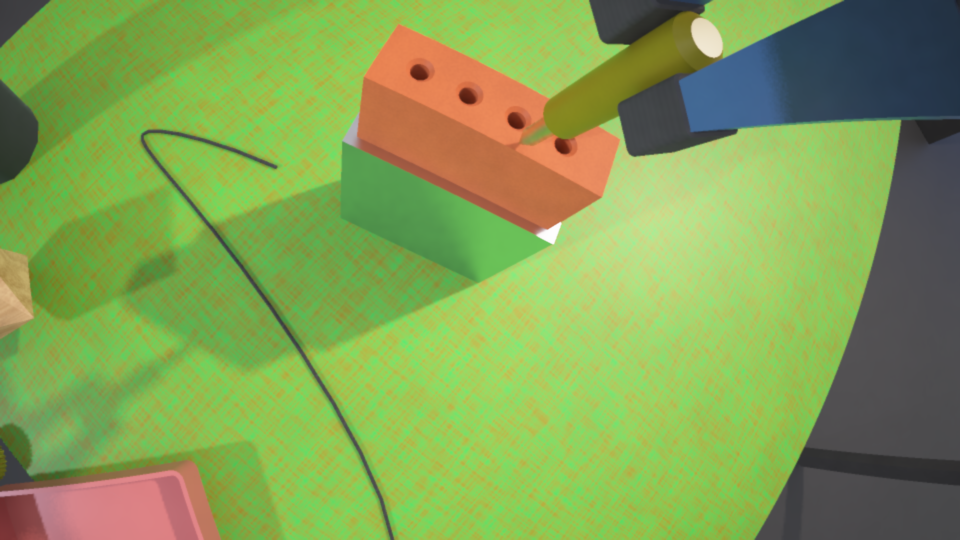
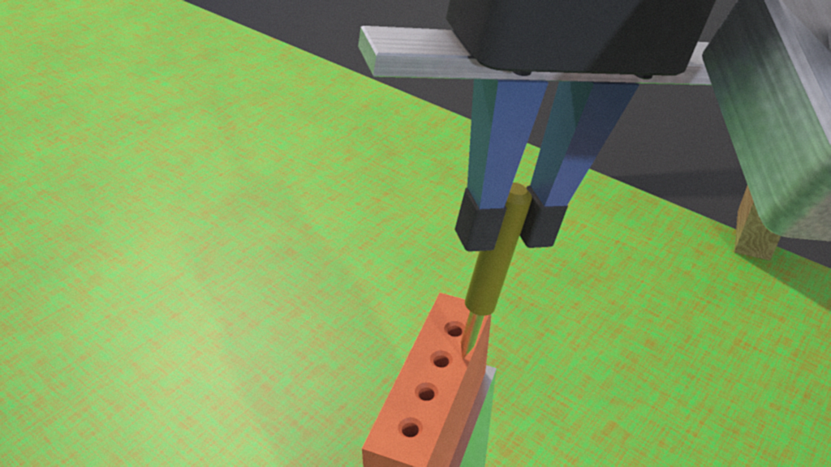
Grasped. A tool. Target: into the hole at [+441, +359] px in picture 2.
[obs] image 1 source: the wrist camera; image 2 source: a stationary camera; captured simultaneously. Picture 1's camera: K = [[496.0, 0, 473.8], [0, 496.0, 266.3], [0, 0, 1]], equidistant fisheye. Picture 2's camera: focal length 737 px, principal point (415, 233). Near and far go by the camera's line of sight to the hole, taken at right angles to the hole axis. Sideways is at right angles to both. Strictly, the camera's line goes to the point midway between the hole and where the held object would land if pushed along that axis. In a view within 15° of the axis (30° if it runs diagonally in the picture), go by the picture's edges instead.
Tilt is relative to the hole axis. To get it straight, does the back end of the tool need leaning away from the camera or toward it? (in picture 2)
Toward the camera
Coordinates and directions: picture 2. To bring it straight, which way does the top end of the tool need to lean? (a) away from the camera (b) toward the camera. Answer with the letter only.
b
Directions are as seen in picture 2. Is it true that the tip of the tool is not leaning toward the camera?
No
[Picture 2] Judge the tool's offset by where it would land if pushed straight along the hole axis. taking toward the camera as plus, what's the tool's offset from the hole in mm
-1.0 mm
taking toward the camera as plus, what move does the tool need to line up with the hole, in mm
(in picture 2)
+1.0 mm
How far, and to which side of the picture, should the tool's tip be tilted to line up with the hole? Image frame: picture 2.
9° to the right
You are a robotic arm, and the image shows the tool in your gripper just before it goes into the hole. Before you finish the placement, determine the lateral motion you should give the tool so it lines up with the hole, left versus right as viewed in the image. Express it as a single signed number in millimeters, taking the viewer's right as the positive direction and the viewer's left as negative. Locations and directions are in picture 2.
-7.6 mm
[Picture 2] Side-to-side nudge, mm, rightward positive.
-7.6 mm
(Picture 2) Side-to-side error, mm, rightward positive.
7.6 mm
